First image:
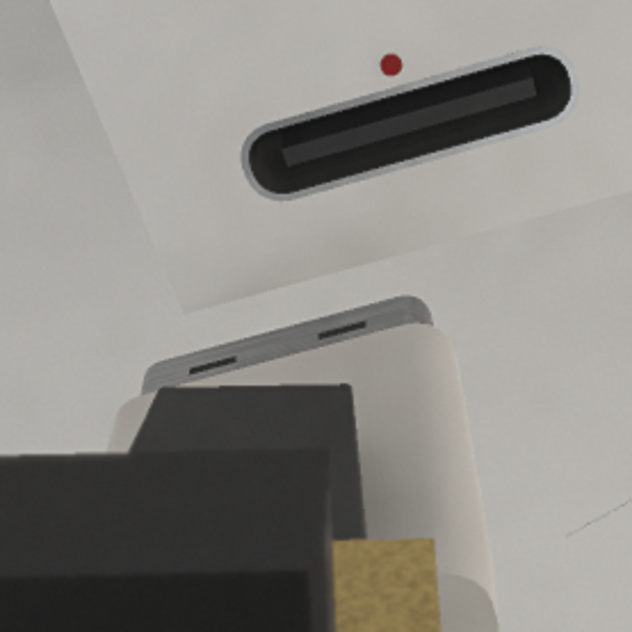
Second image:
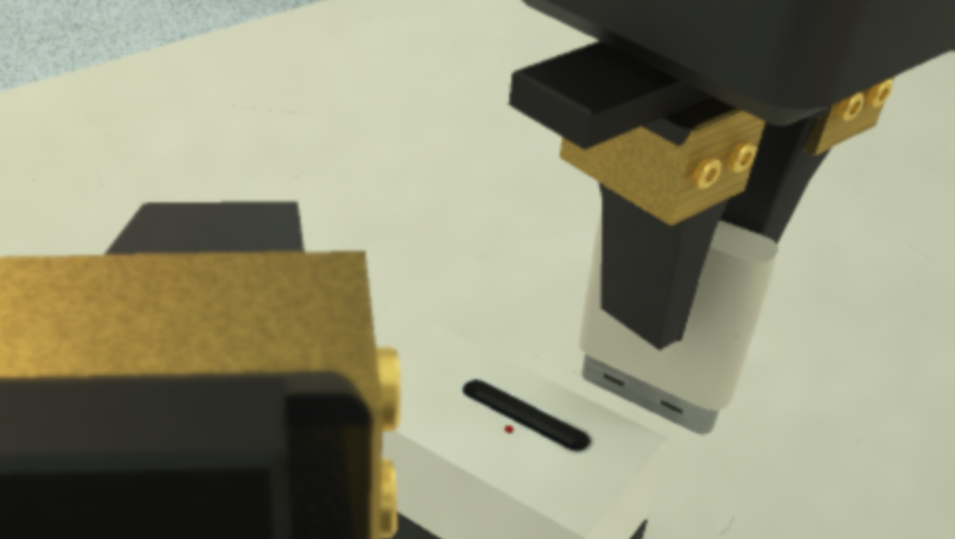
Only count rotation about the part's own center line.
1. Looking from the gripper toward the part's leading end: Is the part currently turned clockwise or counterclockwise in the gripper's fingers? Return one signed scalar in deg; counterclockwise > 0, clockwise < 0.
15
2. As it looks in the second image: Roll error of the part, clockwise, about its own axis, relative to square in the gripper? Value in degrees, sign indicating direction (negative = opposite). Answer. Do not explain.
-15
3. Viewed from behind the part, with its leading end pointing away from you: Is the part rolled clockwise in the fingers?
no
